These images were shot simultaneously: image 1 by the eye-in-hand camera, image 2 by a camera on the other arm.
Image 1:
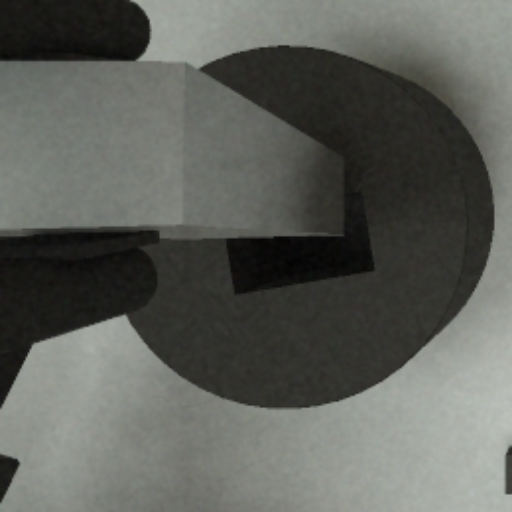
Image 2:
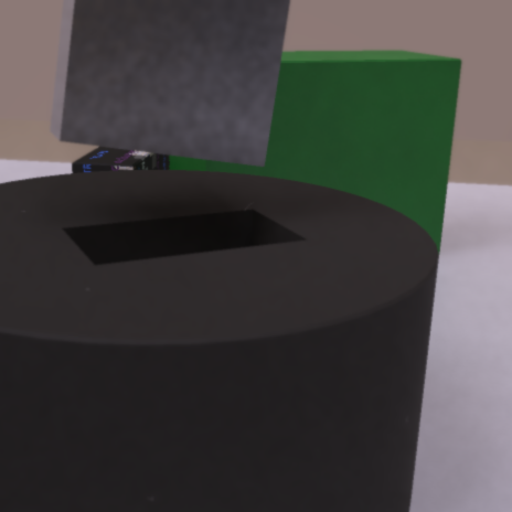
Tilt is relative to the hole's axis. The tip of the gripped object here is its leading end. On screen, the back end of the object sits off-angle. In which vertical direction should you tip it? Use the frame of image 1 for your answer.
Down

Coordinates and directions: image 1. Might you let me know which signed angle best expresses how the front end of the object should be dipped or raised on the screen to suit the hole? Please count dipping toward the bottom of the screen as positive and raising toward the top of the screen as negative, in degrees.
-4°

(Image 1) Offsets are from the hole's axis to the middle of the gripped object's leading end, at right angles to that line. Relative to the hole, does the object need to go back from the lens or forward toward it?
Forward toward the lens, 0.6 mm.

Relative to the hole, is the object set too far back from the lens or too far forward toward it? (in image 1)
Too far back from the lens, 0.6 mm.

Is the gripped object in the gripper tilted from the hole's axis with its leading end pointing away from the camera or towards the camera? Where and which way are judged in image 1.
away

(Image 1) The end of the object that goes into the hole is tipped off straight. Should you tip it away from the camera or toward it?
toward

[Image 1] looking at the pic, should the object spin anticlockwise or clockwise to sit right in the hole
anticlockwise

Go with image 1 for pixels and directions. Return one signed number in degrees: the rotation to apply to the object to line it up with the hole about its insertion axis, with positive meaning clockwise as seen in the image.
-8
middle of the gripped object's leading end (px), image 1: [269, 197]
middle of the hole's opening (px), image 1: [298, 243]
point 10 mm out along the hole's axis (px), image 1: [285, 246]
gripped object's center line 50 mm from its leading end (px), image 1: [215, 186]
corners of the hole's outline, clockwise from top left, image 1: [221, 215], [361, 191], [375, 270], [234, 295]
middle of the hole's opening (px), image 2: [183, 234]
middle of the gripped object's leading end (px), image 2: [154, 148]
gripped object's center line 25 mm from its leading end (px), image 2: [170, 22]
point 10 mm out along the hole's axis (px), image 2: [183, 183]
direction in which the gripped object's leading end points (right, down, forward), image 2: [-0.15, 0.97, 0.20]
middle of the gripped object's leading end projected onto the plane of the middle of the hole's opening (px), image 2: [154, 215]
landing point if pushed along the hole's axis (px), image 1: [288, 195]

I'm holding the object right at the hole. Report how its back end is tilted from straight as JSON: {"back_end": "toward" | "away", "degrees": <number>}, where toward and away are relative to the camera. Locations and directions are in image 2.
{"back_end": "away", "degrees": 7}

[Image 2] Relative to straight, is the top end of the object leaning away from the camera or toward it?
It leans 7 degrees away from the camera.

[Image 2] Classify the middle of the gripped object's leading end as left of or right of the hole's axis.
left

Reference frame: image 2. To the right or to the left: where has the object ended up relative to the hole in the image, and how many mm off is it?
To the left, 5.7 mm
